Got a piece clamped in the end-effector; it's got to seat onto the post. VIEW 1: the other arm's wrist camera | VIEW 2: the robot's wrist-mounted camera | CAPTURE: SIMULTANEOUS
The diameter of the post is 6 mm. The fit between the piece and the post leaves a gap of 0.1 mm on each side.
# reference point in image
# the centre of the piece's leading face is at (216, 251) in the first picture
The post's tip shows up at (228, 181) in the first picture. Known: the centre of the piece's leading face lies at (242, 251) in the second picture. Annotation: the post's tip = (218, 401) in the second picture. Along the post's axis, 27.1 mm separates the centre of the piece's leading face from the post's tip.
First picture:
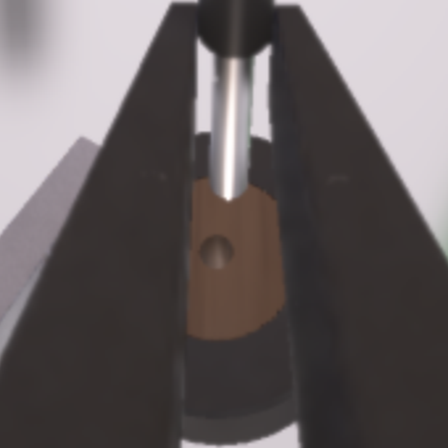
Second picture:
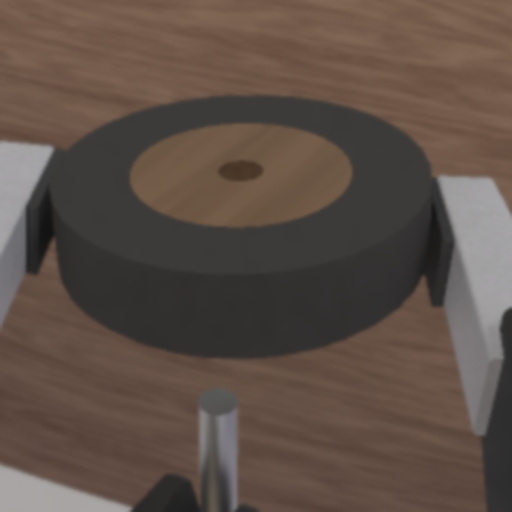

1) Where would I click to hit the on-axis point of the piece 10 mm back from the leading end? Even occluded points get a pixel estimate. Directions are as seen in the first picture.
(218, 277)

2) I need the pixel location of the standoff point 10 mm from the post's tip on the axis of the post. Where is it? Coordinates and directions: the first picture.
(226, 219)

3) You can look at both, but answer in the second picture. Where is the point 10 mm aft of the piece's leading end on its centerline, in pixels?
(241, 190)

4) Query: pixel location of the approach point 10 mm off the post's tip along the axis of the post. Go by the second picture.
(217, 355)

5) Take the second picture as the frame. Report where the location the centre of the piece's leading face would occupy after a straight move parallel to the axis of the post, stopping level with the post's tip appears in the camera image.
(241, 387)

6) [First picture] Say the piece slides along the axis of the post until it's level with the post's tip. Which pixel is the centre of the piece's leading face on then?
(219, 156)

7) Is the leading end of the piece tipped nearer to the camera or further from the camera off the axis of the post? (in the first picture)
Nearer

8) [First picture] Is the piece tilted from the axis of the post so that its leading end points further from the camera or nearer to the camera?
Nearer

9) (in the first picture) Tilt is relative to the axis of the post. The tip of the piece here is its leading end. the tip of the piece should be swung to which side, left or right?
right

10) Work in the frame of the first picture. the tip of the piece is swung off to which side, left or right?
left

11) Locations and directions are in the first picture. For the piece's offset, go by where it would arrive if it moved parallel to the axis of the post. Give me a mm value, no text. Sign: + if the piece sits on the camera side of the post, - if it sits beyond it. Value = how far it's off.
-4.6

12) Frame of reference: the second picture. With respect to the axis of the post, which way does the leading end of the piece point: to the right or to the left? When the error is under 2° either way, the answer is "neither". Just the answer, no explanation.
neither
